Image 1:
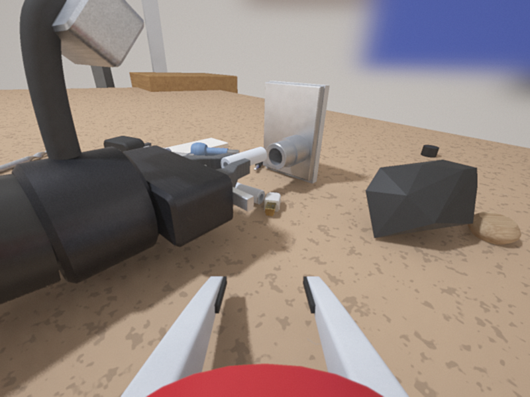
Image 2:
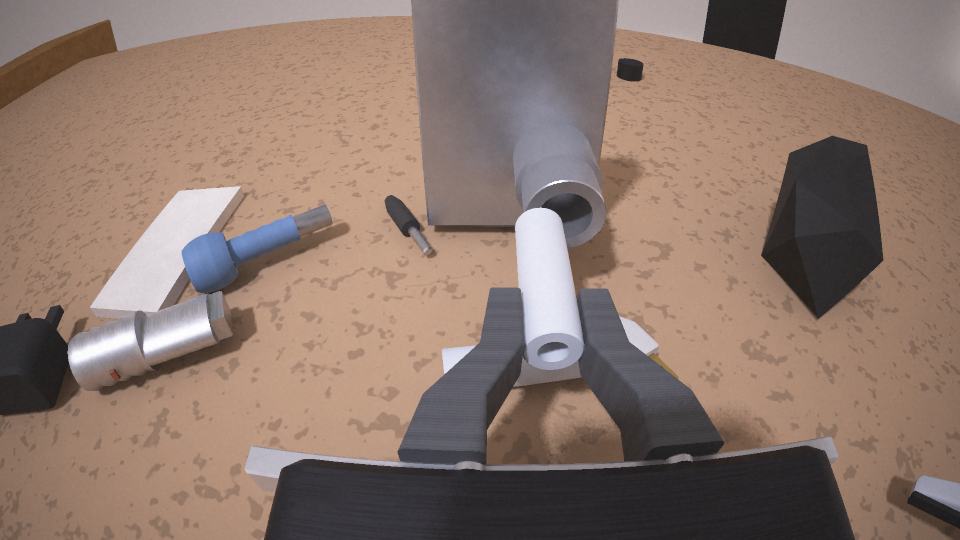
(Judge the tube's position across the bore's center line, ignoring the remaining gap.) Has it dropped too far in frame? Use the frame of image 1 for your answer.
No
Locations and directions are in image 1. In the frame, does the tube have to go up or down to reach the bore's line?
It has to go down in the frame.
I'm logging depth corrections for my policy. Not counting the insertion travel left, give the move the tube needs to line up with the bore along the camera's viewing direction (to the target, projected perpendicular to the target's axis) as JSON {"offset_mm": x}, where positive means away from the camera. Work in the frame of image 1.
{"offset_mm": -7}
